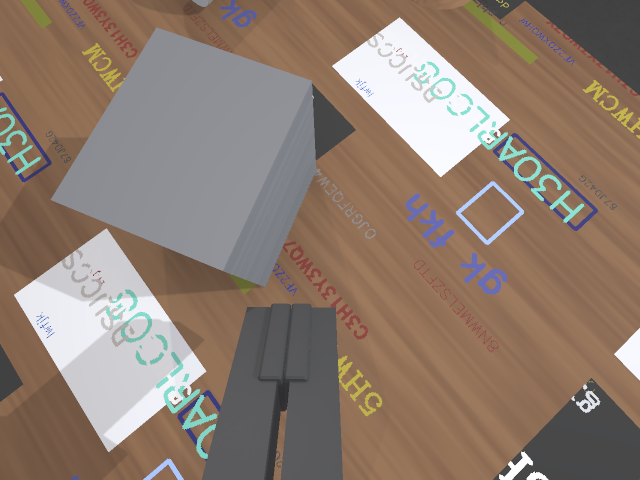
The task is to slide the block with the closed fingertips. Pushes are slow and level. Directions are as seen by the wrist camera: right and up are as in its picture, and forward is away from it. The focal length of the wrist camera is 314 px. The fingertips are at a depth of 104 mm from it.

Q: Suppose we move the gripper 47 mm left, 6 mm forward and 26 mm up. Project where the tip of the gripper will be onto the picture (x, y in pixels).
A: (160, 242)

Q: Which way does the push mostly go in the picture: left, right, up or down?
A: left

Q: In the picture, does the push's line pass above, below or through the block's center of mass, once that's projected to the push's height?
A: Below it

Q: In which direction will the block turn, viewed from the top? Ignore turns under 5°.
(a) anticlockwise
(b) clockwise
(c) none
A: b

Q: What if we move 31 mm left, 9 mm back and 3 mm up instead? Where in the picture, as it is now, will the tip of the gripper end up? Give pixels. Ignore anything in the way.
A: (188, 318)

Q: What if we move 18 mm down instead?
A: (292, 374)

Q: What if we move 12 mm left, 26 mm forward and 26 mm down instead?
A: (270, 367)

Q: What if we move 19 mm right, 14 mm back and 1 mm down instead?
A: (354, 336)

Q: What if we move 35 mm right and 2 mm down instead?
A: (398, 326)

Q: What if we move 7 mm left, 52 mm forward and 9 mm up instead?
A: (287, 275)

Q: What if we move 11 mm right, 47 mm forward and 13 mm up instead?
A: (324, 267)

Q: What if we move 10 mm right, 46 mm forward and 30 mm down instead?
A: (321, 358)
